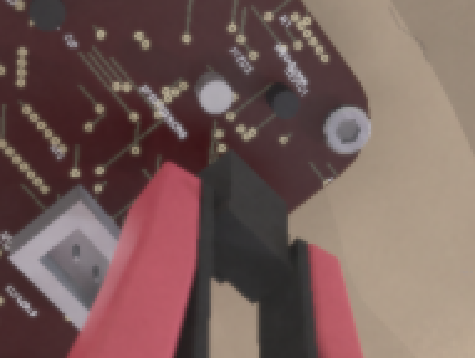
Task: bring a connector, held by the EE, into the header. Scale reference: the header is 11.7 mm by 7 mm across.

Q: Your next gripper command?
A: Swing the connector's rear end 11° to the right and 13° nearer to the camera, pivoting on its leading end. Turn it 4° clockwise, as seen from its rear end. Shift the connector 22.6 mm to the left and 7.1 mm further from the camera. Then push it straight in.
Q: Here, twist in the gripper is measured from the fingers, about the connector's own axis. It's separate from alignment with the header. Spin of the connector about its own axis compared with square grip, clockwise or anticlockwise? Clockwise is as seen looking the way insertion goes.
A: Clockwise
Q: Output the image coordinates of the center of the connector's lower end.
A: (240, 189)
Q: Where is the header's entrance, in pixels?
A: (86, 274)
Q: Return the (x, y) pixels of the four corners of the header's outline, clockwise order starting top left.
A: (37, 259), (78, 227), (134, 288), (95, 319)
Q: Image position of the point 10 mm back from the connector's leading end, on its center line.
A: (240, 233)
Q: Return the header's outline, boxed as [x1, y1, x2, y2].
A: [37, 227, 134, 319]
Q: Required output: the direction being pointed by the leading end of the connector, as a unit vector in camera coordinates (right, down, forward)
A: [0.00, -0.61, 0.79]
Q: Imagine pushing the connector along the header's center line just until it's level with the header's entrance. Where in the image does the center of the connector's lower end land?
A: (238, 186)
